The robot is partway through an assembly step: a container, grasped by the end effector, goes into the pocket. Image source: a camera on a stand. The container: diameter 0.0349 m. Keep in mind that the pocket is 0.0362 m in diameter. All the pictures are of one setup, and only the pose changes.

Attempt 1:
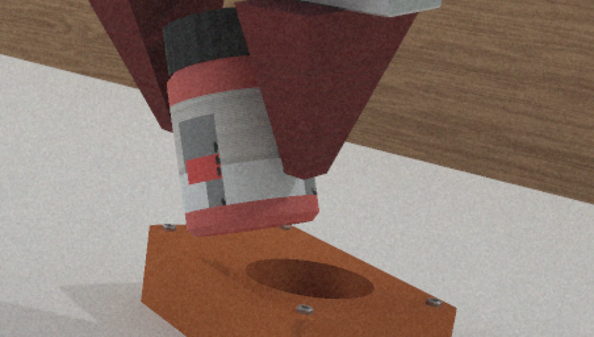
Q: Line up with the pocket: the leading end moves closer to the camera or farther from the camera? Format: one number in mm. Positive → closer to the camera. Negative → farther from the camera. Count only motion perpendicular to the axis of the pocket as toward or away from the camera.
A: -14
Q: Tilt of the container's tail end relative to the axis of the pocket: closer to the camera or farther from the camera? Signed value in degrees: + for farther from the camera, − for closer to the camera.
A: 14.7
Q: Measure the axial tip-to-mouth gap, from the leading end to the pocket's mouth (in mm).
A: 15

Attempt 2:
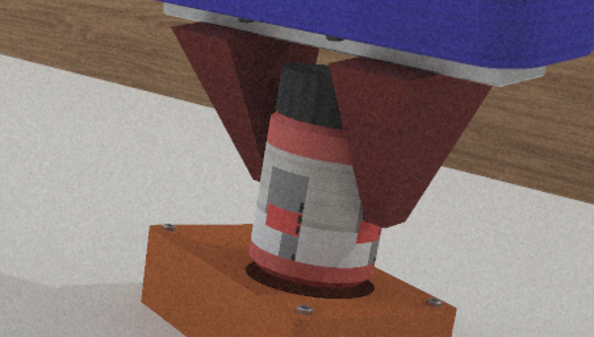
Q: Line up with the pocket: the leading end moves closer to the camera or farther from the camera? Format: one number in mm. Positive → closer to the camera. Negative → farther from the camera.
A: 3
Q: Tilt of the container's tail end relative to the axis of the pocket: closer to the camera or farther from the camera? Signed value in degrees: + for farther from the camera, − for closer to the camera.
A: -1.3
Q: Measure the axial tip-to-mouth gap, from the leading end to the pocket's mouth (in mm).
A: 2

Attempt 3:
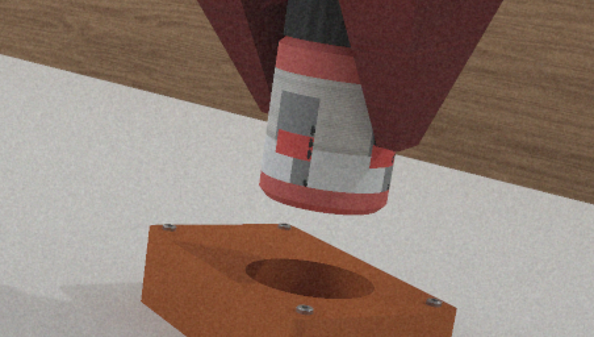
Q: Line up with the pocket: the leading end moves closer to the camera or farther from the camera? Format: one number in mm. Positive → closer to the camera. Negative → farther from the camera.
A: 0
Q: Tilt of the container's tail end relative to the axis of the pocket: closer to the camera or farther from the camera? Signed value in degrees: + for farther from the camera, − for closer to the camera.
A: 0.0
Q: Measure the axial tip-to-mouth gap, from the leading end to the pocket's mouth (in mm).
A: 22

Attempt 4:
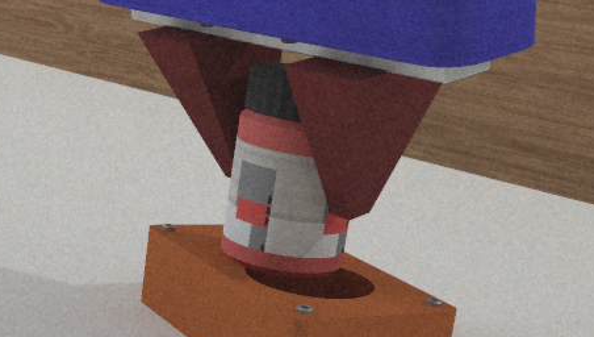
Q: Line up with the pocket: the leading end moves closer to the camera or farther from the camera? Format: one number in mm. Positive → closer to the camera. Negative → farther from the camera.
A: 12
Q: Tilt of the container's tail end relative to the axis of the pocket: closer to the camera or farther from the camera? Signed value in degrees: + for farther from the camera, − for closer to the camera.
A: 0.1
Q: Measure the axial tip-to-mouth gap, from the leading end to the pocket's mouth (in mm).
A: 0

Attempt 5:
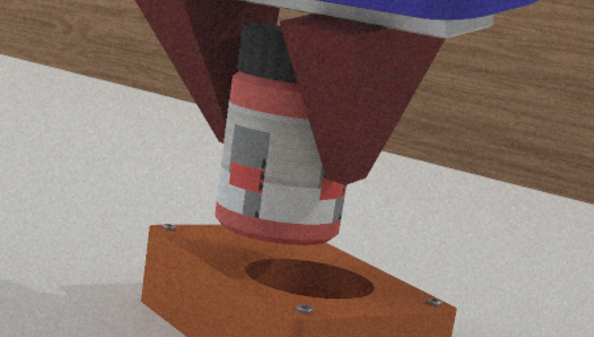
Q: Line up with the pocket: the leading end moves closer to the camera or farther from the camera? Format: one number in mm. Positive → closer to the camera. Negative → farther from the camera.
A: 5
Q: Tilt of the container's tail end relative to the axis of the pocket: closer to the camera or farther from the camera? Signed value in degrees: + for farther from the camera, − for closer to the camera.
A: 0.0
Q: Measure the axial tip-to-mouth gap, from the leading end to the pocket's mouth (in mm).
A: 11
